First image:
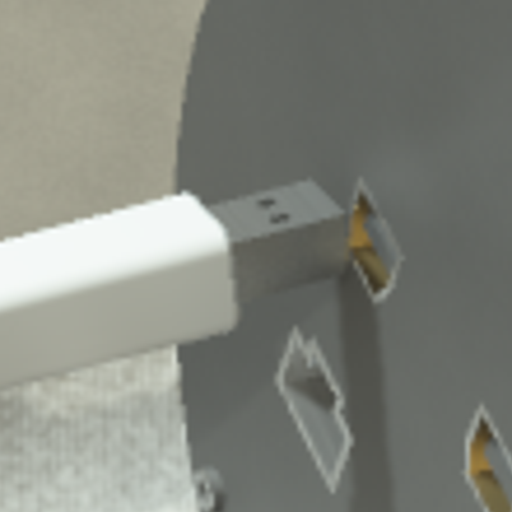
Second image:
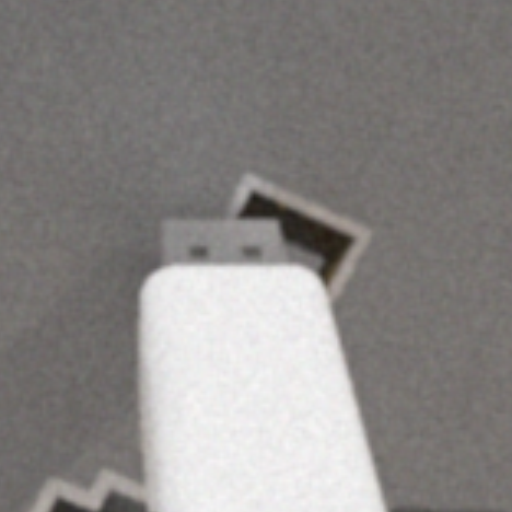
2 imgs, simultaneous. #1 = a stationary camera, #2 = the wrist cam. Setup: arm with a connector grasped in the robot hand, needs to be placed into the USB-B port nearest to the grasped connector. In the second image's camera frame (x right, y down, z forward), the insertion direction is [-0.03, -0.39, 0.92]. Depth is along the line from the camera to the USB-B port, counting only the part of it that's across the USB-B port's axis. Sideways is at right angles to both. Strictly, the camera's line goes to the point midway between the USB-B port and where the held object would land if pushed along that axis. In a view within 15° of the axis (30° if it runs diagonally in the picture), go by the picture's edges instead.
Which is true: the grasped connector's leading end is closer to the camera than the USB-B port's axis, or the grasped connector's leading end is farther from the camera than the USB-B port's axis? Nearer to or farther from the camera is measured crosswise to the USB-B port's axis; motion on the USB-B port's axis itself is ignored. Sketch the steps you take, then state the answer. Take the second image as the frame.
The second image: tip at [217, 267], USB-B port at [278, 260]
The first image: tip at [332, 228], USB-B port at [371, 246]
Let g be the gap along the axis, d the offset away from the second image's camera, and s the offset to the right in the second image
s ≈ -4.2 mm
In the second image it looks -1.3 mm out along the axis: 0.35 g + 0.93 d + 0.04 s = -1.3
In the first image it looks 3.2 mm out along the axis: 0.92 g + 0.06 d - 0.39 s = 3.2
Solving: g = 1.8 mm, d = -1.9 mm
Final answer: Closer

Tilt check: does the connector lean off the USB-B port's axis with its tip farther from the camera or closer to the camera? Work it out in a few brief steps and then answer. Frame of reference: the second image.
If it were straight, the connector would be seen about 20° from end-on
It's seen about 24° from end-on
Its back end leans 24 - 20 = 4° farther from the camera, so its tip points closer to the camera
Final answer: Closer

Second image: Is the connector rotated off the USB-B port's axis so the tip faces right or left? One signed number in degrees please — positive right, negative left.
4

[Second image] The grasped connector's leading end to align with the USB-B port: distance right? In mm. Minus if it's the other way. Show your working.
Tip at [217, 267], USB-B port at [278, 260]
Gap along the axis ≈ 1.8 mm
Pushed straight in, it lands at [214, 258]
Its miss has a component of 59.1 px left
Scale that way ≈ 14.18 px/mm
Offset = 59.1 / 14.18 = 4.2 mm
Final answer: 4.2

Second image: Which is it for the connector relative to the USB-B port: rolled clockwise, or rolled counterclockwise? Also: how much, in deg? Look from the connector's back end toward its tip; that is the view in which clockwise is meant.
26 degrees counterclockwise

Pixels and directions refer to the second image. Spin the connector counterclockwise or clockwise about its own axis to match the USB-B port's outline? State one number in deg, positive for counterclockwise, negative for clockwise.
-26

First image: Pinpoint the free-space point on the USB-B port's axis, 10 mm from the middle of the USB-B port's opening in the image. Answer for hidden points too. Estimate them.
[273, 267]

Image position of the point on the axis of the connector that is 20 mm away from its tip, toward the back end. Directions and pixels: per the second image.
[239, 399]

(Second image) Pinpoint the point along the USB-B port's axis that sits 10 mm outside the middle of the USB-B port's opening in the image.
[299, 309]

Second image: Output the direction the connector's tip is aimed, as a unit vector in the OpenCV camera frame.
[0.01, -0.47, 0.88]

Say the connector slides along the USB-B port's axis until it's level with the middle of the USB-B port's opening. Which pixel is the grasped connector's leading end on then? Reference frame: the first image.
[349, 225]
